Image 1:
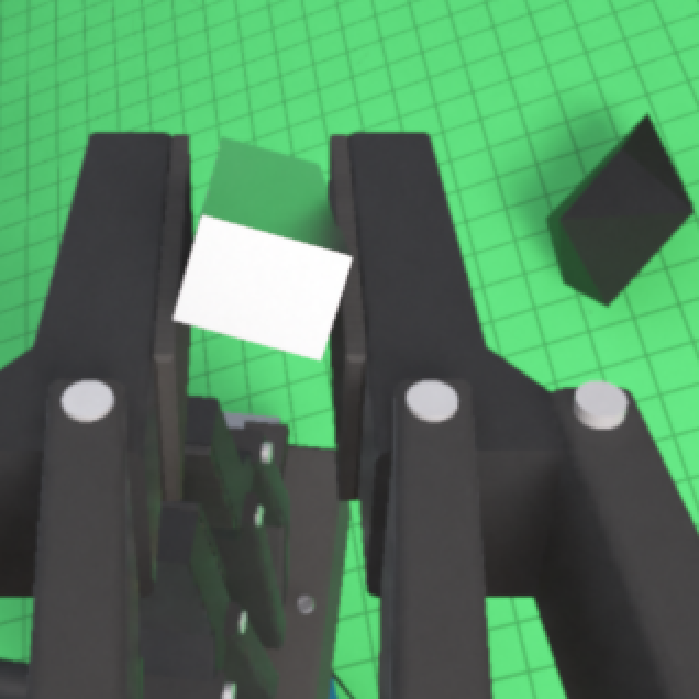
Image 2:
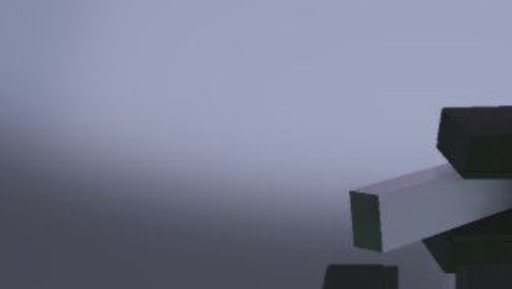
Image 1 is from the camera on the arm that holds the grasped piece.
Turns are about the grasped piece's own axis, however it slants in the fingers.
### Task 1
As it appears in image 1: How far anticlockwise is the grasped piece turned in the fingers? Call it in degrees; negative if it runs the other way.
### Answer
-16
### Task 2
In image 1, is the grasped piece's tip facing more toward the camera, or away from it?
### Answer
away
